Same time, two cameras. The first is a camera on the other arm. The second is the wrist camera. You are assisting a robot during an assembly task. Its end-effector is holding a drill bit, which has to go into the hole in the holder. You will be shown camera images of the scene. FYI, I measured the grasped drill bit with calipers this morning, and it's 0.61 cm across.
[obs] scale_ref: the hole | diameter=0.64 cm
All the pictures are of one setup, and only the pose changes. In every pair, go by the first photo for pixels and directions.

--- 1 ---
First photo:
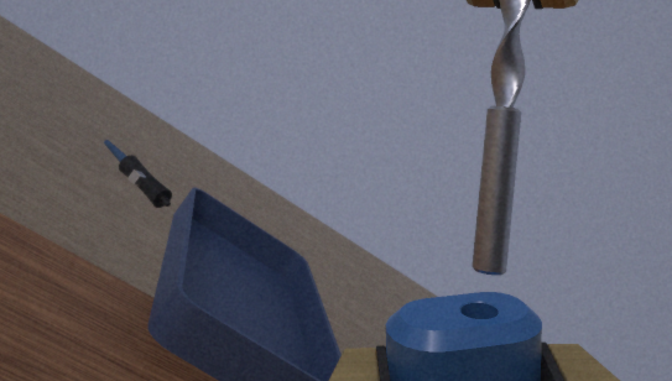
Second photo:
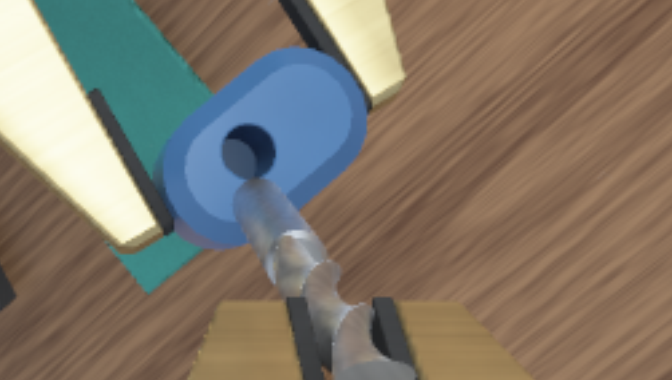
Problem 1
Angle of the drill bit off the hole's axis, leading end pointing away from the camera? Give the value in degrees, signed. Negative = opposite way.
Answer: -14
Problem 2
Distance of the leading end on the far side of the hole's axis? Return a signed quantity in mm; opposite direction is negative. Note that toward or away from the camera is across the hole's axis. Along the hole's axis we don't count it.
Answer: 6
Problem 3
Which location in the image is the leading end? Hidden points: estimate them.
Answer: (488, 272)
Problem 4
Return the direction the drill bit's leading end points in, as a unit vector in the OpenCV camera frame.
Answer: [-0.11, 0.99, -0.05]

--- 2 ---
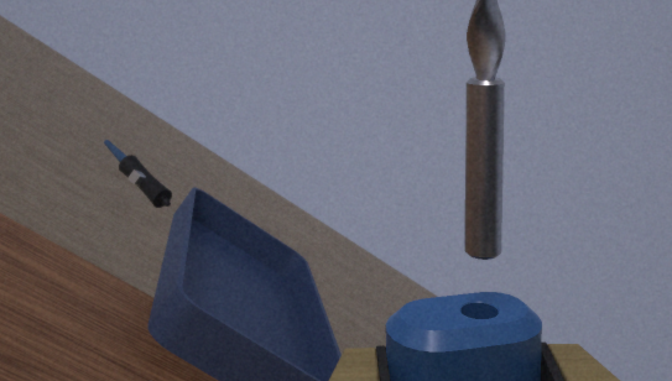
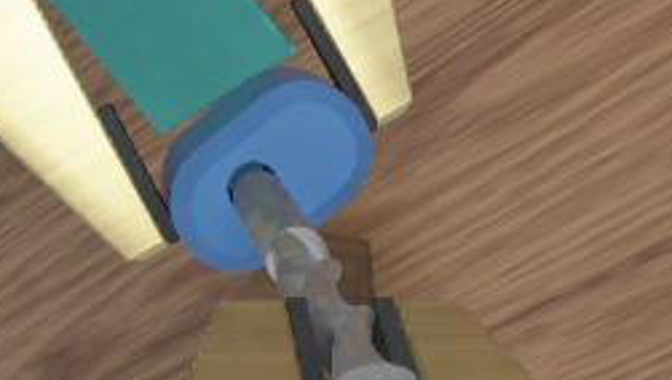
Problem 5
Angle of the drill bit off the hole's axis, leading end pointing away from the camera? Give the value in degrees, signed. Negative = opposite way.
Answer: -1
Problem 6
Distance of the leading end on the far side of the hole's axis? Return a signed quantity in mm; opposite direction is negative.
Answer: -1
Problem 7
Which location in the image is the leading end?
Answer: (482, 254)
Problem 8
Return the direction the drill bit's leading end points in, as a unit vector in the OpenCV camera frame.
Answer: [0.02, 0.99, 0.16]

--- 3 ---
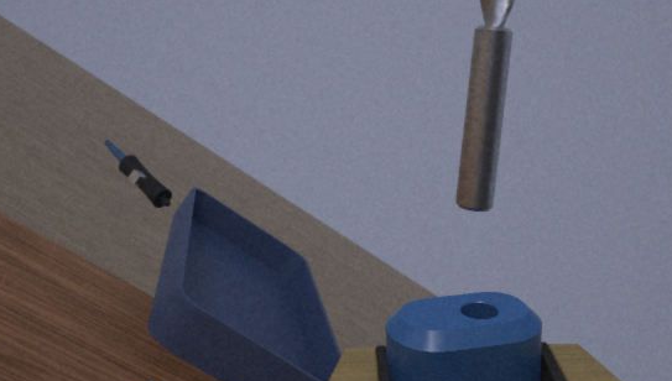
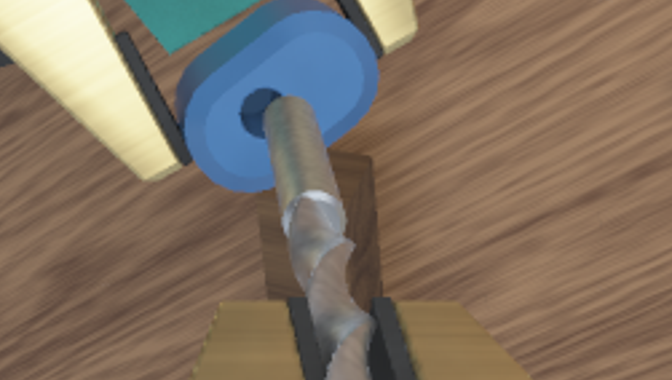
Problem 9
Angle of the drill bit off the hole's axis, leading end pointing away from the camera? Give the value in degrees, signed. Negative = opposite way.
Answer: -7
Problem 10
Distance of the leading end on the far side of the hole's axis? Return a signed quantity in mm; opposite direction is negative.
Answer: -3
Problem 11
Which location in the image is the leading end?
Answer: (473, 207)
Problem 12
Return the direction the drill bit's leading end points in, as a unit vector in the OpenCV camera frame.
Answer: [-0.10, 0.99, 0.08]

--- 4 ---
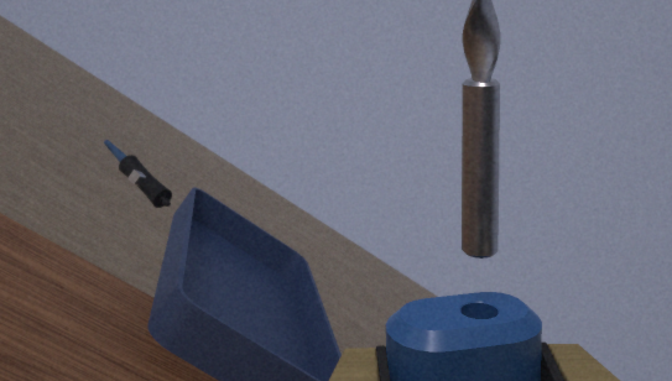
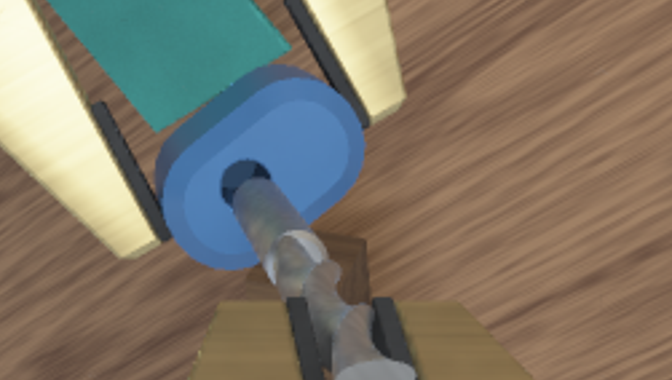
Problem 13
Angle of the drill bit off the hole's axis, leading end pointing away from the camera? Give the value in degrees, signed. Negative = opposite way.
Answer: 0
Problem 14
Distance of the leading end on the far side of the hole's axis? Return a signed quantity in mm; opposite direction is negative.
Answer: 0
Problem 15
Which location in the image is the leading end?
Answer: (479, 252)
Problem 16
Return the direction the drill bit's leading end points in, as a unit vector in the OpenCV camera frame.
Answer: [0.03, 0.98, 0.17]

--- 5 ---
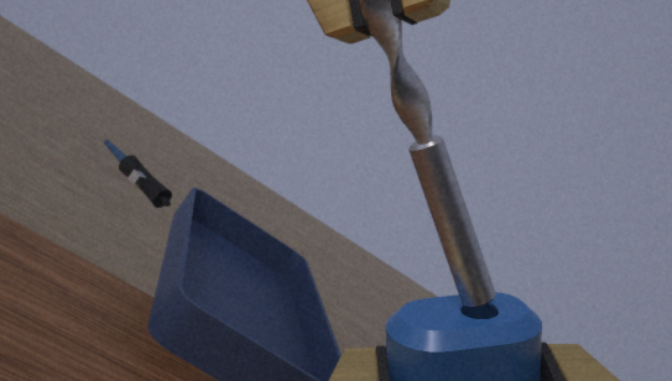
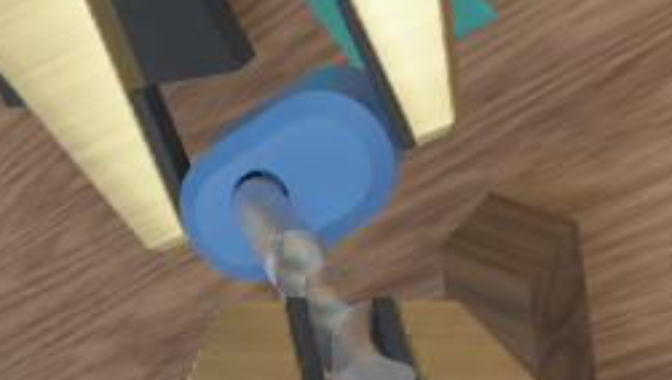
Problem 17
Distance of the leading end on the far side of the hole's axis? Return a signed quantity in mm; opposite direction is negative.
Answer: 0
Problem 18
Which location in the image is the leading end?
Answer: (479, 300)
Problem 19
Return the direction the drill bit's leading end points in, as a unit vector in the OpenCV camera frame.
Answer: [0.33, 0.94, 0.12]
